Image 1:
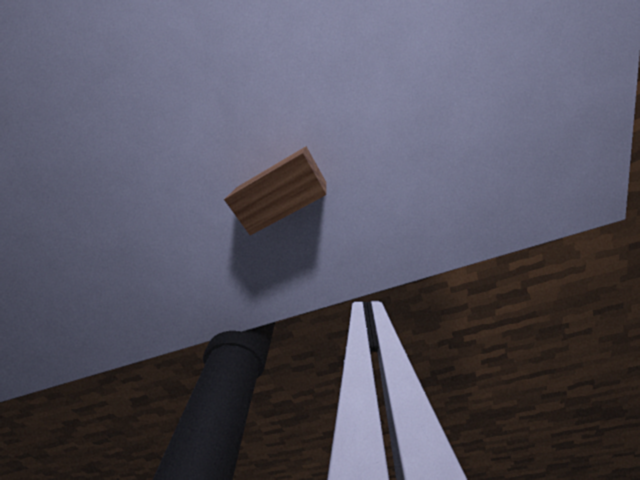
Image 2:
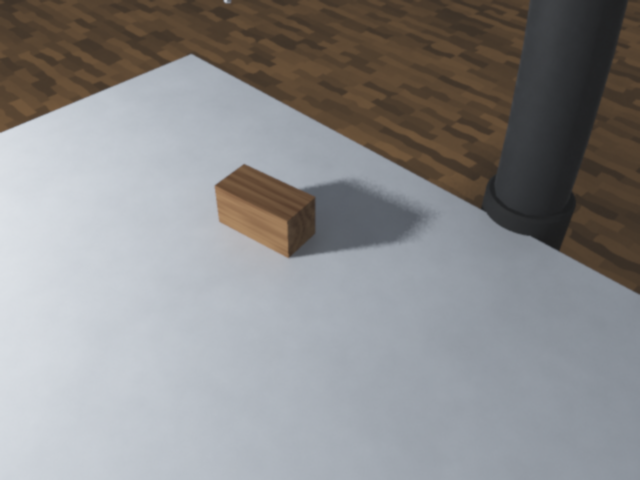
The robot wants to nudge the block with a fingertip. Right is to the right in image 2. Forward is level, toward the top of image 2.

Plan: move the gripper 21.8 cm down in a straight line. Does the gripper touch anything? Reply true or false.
true
